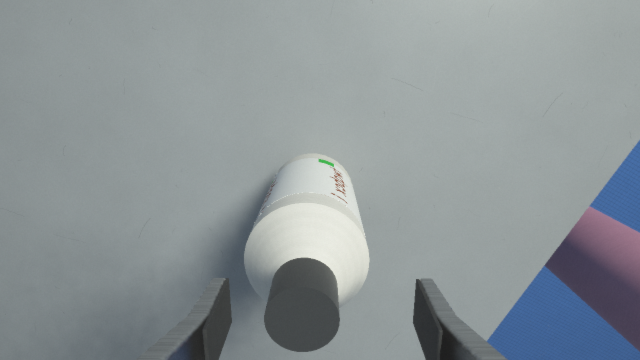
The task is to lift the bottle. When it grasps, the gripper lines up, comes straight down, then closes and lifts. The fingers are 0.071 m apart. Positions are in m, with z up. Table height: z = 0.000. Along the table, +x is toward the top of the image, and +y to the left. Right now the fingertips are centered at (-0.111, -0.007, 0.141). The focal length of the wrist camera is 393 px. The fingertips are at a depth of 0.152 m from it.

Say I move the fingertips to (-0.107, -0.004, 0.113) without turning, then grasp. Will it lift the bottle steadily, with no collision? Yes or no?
Yes

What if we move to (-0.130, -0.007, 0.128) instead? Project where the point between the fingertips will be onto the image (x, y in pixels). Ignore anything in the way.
(322, 322)

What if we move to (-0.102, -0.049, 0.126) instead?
(422, 260)

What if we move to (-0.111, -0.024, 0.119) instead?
(360, 272)

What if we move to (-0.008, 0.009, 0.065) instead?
(290, 32)
